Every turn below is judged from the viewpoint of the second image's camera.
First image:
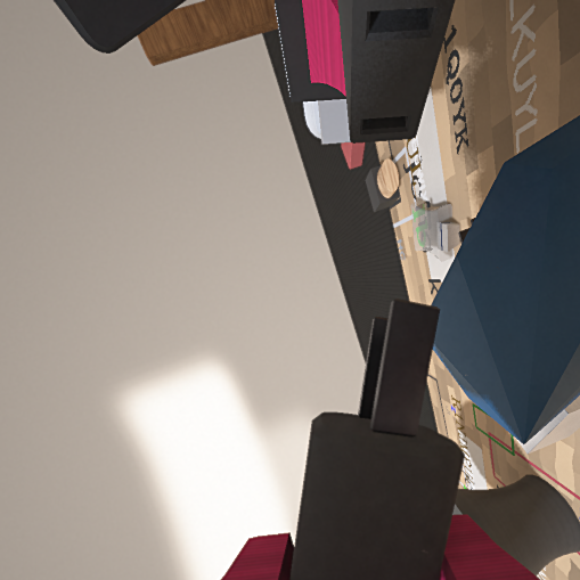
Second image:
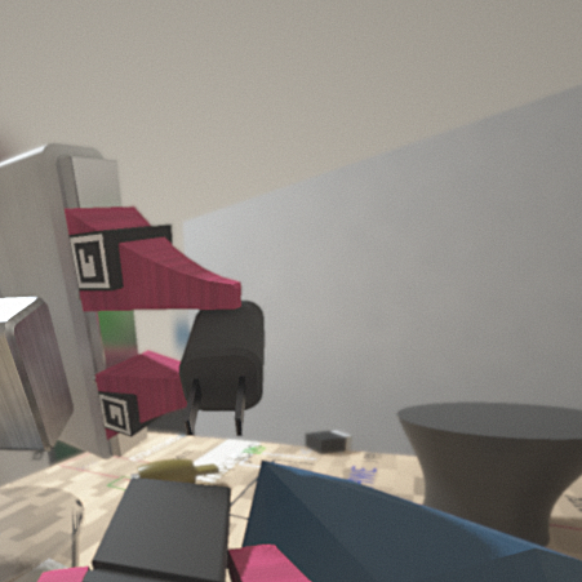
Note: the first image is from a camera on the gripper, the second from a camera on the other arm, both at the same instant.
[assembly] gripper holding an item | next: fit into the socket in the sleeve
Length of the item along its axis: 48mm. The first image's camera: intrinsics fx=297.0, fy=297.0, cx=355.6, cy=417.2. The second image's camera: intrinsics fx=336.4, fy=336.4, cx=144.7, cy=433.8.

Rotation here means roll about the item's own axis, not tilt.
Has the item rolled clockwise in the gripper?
No
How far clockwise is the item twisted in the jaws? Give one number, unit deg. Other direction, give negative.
-5
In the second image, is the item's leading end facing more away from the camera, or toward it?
Toward
